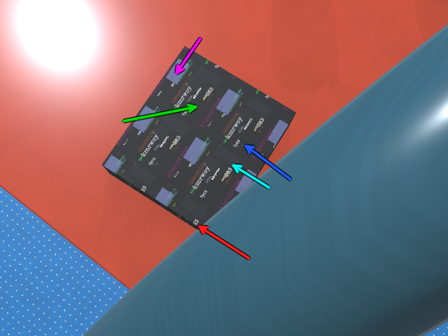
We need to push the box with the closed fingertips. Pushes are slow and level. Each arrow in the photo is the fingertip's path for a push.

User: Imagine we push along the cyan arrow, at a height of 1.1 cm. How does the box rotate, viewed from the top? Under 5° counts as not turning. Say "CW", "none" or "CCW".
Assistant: none
